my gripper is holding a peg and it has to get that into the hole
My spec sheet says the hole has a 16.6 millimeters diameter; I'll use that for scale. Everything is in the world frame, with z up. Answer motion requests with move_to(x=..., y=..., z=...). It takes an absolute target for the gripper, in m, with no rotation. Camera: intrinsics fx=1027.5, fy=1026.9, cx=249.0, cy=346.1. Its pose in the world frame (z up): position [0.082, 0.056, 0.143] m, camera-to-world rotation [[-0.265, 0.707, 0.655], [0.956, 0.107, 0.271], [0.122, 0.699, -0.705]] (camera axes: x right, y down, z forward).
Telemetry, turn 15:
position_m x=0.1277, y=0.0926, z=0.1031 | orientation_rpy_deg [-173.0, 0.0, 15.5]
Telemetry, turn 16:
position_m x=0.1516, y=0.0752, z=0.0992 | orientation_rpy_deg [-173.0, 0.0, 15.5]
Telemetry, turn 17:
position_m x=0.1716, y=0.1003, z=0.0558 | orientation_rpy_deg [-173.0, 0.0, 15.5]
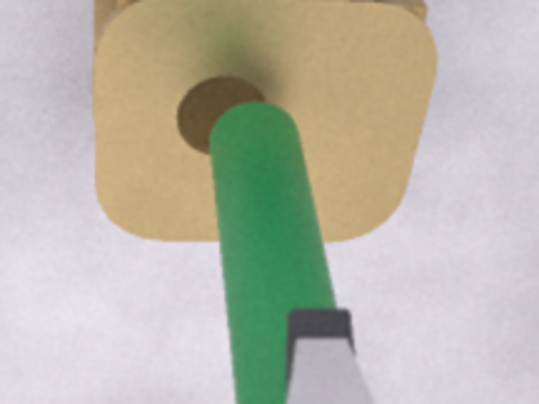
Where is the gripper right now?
x=0.1716, y=0.1003, z=0.0558
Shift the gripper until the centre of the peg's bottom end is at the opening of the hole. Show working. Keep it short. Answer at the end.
Now at x=0.1716, y=0.1003, z=0.0558
Move by x=0.0012, y=-0.0046, z=-0.0070
x: 0.1716 + 0.0012 = 0.1728
y: 0.1003 - 0.0046 = 0.0957
z: 0.0558 - 0.0070 = 0.0488
Final answer: move_to(x=0.1728, y=0.0957, z=0.0488)
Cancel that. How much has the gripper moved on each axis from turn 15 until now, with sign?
x=0.0439, y=0.0077, z=-0.0473
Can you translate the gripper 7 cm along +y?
move_to(x=0.1716, y=0.1703, z=0.0558)
